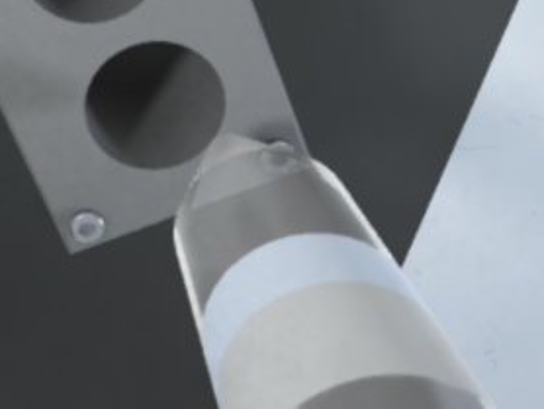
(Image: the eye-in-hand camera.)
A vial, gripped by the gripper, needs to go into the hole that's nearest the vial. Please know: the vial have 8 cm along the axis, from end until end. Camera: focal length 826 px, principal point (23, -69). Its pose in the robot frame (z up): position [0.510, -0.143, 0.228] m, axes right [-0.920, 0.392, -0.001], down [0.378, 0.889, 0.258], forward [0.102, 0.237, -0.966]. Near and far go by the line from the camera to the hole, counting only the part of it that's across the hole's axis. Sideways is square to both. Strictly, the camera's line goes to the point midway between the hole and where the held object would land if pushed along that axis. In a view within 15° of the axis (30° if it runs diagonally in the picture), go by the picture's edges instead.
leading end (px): (227, 151)
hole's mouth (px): (154, 106)
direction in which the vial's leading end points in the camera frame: [0.01, -0.23, 0.97]
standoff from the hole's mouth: 14.4 mm
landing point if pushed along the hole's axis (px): (207, 108)
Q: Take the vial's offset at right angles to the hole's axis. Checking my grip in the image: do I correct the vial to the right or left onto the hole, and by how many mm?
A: Left, 8.4 mm
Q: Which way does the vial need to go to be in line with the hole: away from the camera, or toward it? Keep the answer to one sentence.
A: It needs to go toward the camera.
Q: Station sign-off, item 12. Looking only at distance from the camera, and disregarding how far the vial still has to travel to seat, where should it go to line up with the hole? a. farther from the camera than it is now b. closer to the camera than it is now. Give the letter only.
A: b
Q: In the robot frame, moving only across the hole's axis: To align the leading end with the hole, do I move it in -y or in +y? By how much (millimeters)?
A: 4.0 mm -y
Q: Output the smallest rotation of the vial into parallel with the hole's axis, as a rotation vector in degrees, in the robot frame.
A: [-2, 0, 0]
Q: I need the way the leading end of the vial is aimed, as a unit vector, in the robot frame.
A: [0.00, 0.03, -1.00]
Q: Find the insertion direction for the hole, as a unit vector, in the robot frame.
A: [0.00, 0.00, -1.00]
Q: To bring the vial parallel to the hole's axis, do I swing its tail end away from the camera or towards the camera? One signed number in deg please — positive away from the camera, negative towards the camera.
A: +2
